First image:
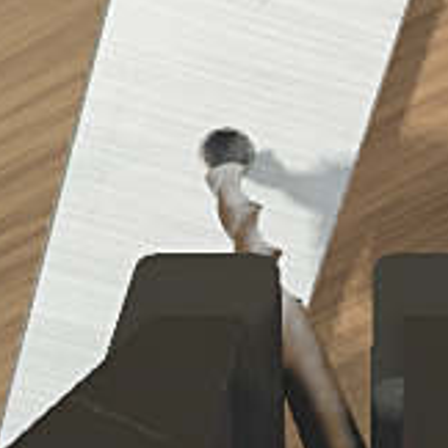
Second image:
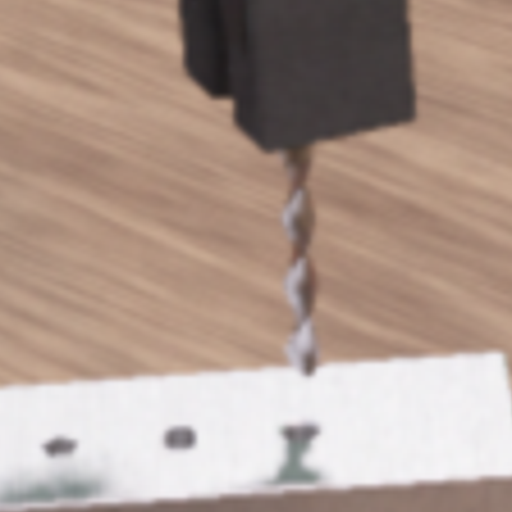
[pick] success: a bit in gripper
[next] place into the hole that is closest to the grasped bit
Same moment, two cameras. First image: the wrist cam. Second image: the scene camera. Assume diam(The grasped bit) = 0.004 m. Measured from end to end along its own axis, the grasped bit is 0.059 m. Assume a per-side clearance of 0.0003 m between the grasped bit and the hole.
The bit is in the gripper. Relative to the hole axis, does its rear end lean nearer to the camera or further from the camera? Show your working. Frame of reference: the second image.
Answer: If it were straight, the bit would be seen about 59° from end-on
It's seen about 51° from end-on
Its rear end leans 59 - 51 = 8° nearer to the camera, so its leading end points further from the camera
Final answer: nearer
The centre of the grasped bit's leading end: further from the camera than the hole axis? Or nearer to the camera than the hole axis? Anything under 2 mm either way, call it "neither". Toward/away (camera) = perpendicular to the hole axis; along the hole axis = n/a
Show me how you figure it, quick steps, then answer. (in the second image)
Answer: The second image: leading end at (303, 370), hole at (300, 429)
The first image: leading end at (225, 173), hole at (226, 154)
Let g be the gap along the axis, d the offset away from the second image's camera, and s the offset to the right in the second image
s ≈ 0.9 mm
In the second image it looks 7.2 mm out along the axis: 0.85 g + 0.53 d = 7.2
In the first image it looks -0.1 mm across the axis (right is positive): -0.95 d + 0.3 s = -0.1
Solving: g = 8.2 mm, d = 0.4 mm
Final answer: neither
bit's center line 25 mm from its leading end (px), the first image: (268, 281)
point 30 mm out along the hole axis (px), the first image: (227, 274)
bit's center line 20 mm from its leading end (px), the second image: (298, 239)
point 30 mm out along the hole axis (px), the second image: (285, 216)
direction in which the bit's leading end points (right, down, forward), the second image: [0.07, 0.86, 0.50]
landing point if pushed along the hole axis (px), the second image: (307, 427)
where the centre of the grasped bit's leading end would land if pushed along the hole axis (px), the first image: (225, 144)
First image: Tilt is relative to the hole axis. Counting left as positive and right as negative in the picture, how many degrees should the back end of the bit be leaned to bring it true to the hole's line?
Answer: 8°
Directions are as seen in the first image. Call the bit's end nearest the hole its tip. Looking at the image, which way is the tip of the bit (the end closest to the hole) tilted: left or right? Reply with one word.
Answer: left
